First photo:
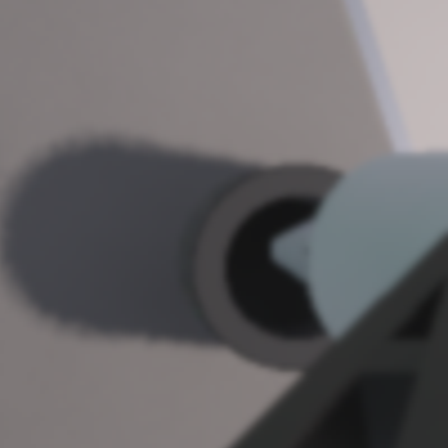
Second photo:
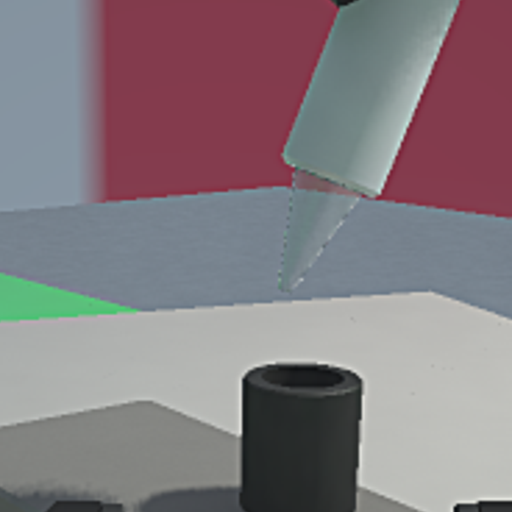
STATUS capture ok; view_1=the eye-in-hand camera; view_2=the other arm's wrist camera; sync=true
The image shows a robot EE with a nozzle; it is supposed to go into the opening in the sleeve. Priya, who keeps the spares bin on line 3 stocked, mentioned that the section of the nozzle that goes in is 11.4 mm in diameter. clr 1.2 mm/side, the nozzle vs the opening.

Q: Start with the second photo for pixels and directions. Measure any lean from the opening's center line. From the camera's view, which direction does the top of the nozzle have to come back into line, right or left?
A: Left
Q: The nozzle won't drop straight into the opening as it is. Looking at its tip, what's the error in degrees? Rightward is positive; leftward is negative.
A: -20.0°
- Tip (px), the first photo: (284, 249)
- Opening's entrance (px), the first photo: (299, 267)
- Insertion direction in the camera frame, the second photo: [-0.02, 0.95, 0.33]
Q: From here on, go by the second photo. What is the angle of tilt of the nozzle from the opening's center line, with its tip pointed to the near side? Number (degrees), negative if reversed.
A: 7.3
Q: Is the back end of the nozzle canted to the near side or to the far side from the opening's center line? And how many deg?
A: 7.3° to the far side
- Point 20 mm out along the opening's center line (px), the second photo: (307, 254)
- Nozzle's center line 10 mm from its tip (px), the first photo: (343, 254)
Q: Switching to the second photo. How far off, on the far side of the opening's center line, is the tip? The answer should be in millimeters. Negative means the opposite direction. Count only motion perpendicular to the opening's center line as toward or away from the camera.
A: 0.8
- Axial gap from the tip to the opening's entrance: 14.0 mm
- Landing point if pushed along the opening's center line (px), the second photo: (281, 375)
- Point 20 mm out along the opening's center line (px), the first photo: (329, 276)
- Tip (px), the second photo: (284, 290)
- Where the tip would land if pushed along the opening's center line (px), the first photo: (267, 245)
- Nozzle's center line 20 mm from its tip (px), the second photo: (332, 171)
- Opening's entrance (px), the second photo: (302, 377)
